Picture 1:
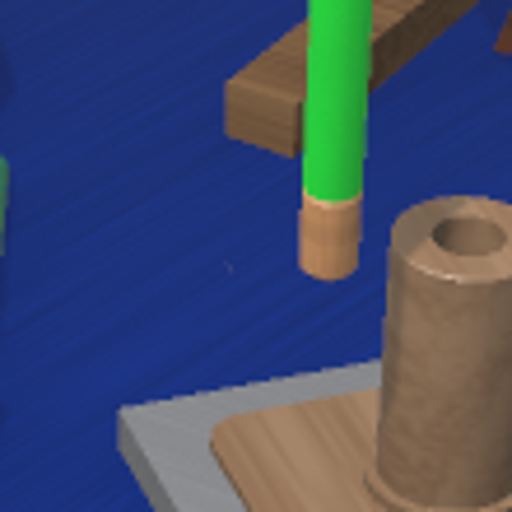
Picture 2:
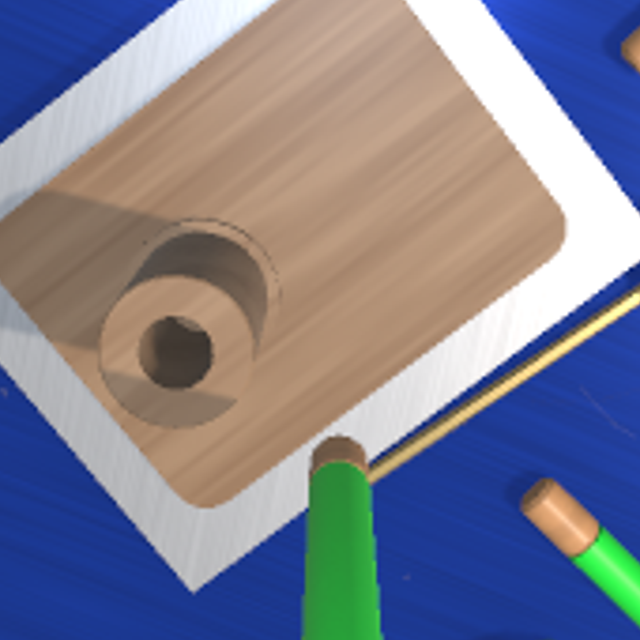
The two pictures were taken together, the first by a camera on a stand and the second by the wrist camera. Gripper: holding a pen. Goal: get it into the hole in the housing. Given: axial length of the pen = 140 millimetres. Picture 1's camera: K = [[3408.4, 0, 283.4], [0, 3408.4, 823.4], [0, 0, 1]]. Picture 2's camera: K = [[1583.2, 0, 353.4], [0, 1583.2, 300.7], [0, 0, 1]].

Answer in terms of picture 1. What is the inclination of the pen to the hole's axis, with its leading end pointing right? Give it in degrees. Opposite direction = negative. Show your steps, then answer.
Leading end at (328, 268)
30 mm back along its center line: (337, 87)
If it were straight, that would be at (338, 86)
The difference has a component of 0.5 px left
At about 7.11 px/mm, that's 0.5 / 7.11 = 0.1 mm
Its tail end leans asin(0.1 / 30) = 0° that way
So: 0

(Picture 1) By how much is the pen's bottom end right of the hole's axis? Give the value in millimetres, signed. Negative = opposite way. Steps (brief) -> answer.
Leading end at (328, 268), hole at (469, 236)
Gap along the axis ≈ 5.8 mm
Pushed straight in, it lands at (326, 301)
Its miss has a component of 137.6 px left
Scale that way ≈ 6.67 px/mm
Offset = 137.6 / 6.67 = 20.6 mm
So: -20.6

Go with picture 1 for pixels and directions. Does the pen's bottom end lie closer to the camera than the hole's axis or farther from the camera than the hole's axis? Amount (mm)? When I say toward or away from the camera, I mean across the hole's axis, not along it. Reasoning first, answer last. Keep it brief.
Picture 1: leading end at (328, 268), hole at (469, 236)
Picture 2: leading end at (338, 461), hole at (175, 353)
Let g be the gap along the axis, d the offset away from picture 1's camera, and s the offset to the right in picture 1
s ≈ -20.6 mm
In picture 1 it looks -6.1 mm out along the axis: 0.85 g + 0.53 d + 0.01 s = -6.1
In picture 2 it looks 28.9 mm across the axis (right is positive): -0.78 d - 0.62 s = 28.9
Solving: g = 6.0 mm, d = -20.7 mm
So: closer, 20.7 mm

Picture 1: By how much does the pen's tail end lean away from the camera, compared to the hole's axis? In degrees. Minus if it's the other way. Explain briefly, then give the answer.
If it were straight, the pen would be seen about 58° from end-on
It's seen about 57° from end-on
Its tail end leans 58 - 57 = 1° closer to the camera, so its leading end points farther from the camera
So: -1
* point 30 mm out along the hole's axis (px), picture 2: (151, 404)
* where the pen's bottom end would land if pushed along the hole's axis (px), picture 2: (339, 450)
